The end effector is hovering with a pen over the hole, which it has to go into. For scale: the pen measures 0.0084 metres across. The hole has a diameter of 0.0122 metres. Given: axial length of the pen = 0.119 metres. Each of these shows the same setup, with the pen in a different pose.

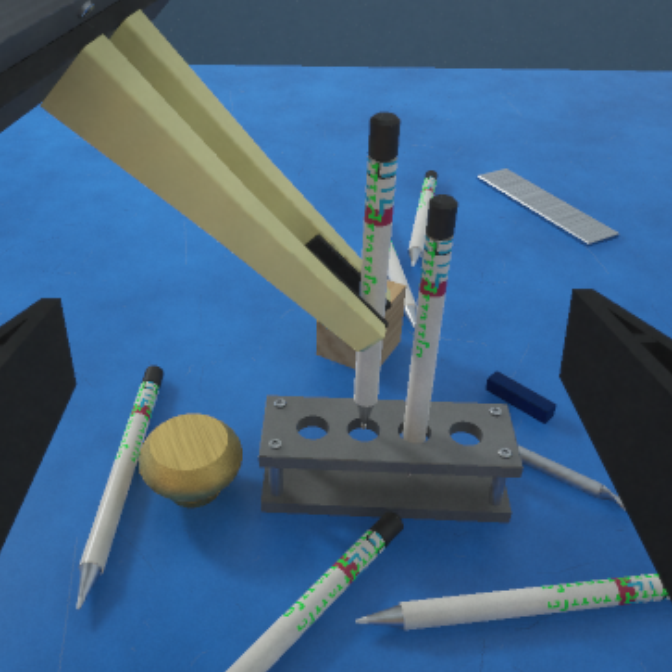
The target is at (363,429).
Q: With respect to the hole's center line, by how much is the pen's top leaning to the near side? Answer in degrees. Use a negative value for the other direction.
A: 0

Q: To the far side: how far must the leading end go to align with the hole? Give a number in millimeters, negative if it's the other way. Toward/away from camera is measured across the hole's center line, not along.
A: 0.0

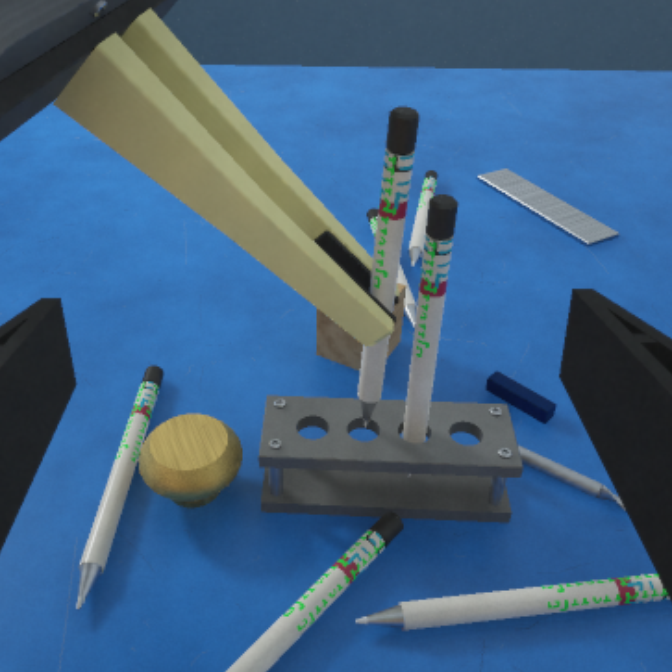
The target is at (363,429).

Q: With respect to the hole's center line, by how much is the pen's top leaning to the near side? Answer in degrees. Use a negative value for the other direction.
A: -2

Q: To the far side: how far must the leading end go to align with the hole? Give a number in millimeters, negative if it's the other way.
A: -1.5

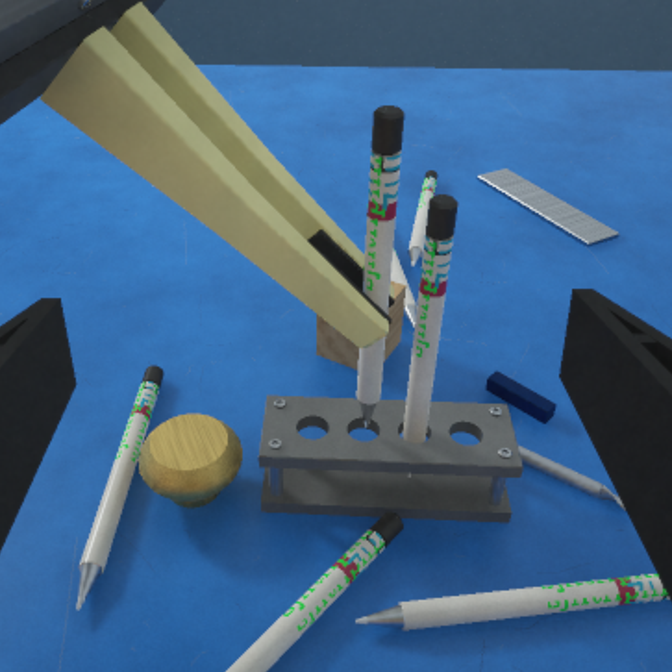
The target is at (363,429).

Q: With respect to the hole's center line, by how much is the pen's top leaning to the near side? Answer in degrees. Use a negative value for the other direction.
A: 0

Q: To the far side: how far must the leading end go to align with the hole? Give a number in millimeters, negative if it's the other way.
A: 1.2

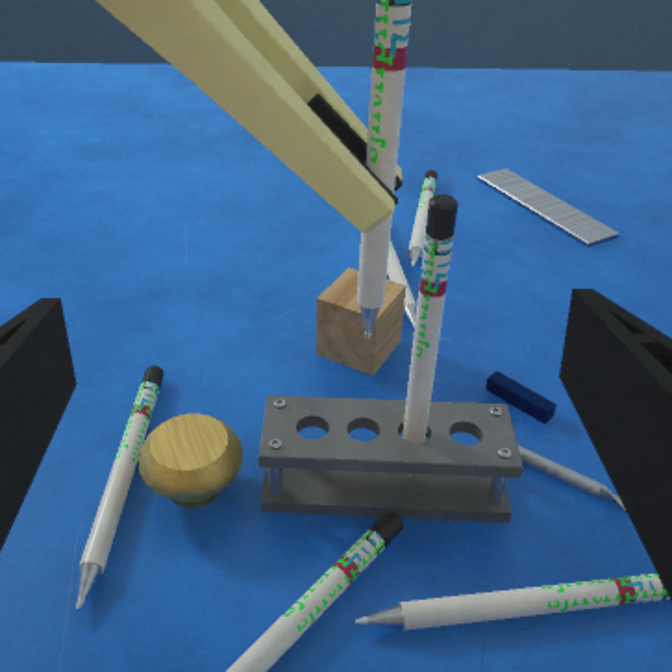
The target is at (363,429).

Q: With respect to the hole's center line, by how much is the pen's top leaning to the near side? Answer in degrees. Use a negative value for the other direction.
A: 0

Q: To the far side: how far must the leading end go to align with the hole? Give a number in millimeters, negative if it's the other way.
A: 8.2

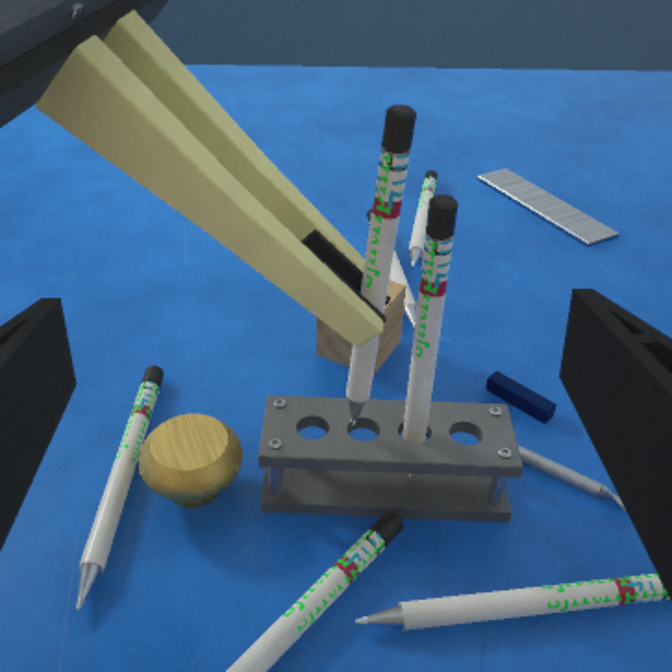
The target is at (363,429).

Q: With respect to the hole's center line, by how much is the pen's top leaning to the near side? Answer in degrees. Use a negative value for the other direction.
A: -2

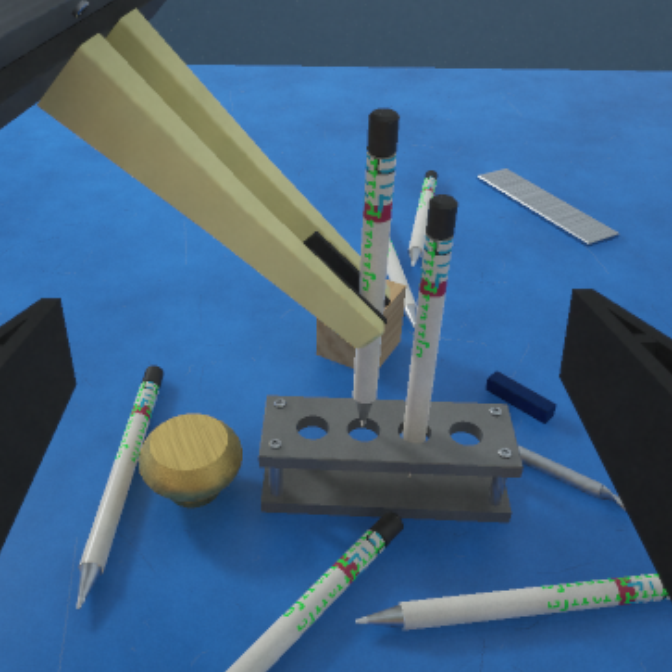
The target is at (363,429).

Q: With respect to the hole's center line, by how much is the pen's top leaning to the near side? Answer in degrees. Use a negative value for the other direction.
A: 0

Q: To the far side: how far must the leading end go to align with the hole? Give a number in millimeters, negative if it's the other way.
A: -0.6

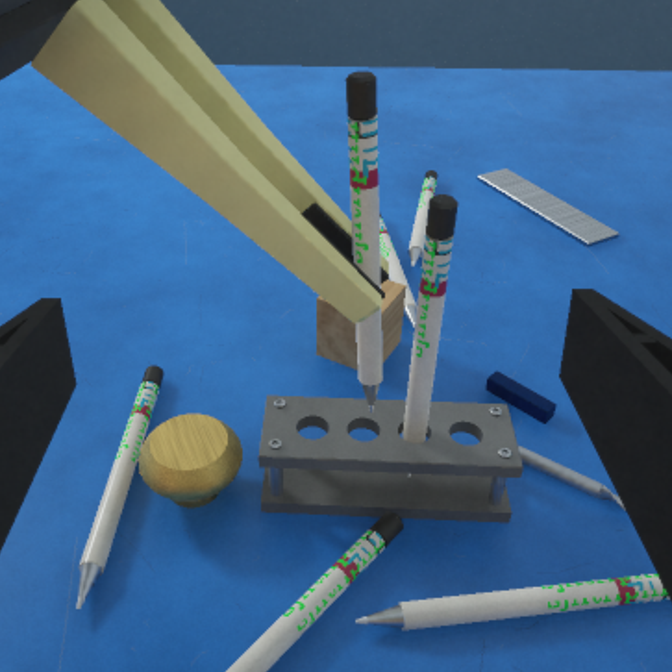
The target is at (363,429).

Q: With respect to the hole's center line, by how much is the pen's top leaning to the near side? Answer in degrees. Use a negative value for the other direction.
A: -3

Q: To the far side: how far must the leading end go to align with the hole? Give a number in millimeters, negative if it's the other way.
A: 1.0

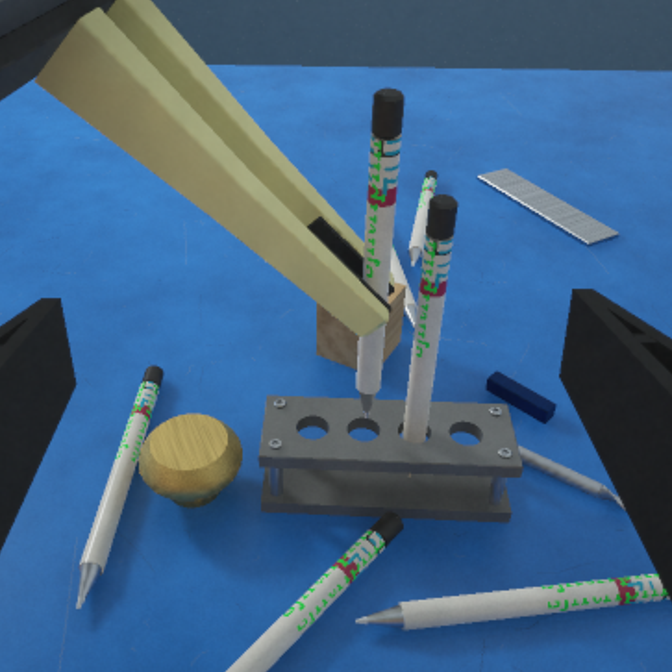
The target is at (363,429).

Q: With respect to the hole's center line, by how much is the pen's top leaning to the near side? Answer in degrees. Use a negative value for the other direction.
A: 0

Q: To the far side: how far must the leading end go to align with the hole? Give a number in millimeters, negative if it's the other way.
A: 1.4
